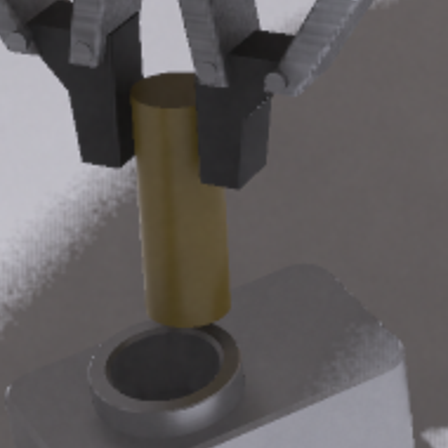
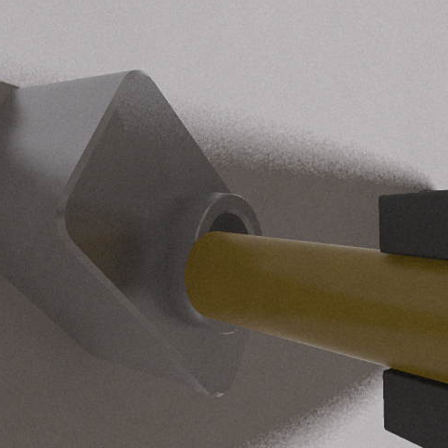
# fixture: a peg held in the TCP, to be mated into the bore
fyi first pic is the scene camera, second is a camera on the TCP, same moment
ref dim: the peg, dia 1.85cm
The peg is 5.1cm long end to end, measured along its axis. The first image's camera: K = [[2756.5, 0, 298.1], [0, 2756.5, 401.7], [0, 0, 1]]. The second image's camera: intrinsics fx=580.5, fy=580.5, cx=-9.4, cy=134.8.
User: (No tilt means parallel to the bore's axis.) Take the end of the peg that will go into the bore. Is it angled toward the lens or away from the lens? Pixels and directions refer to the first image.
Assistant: Toward the lens
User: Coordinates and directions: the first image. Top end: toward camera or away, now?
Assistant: away
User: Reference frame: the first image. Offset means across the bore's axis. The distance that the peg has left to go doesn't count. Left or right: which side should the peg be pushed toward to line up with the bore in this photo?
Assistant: left
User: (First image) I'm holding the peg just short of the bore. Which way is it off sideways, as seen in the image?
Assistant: Right.
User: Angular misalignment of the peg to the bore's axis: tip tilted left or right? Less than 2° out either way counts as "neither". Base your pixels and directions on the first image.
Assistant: Left
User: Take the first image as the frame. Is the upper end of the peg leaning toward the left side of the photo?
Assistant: No
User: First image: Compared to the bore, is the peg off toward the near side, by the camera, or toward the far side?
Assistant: Toward the far side, 12.9 mm.
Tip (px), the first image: [188, 306]
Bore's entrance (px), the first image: [164, 363]
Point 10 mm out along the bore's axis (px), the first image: [158, 326]
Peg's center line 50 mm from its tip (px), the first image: [175, 94]
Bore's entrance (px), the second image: [231, 262]
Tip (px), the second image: [214, 274]
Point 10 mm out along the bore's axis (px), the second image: [274, 268]
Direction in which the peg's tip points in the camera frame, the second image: [-0.49, 0.05, 0.87]
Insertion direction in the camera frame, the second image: [-0.63, 0.04, 0.78]
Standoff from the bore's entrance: 4.1 mm
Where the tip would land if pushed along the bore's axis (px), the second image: [197, 271]
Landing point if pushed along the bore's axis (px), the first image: [190, 321]
